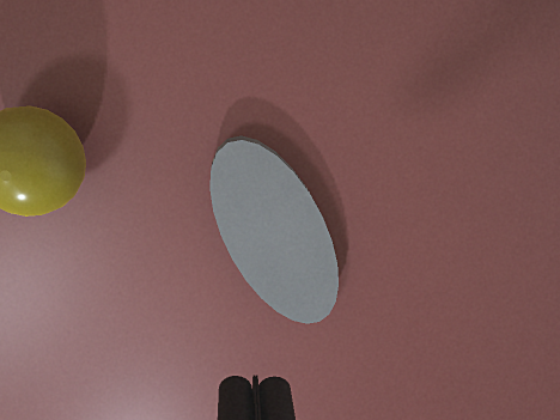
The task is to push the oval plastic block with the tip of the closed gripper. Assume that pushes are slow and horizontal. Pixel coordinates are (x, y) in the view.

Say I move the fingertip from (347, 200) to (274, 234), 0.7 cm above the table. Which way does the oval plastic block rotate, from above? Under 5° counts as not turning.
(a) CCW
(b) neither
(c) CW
b
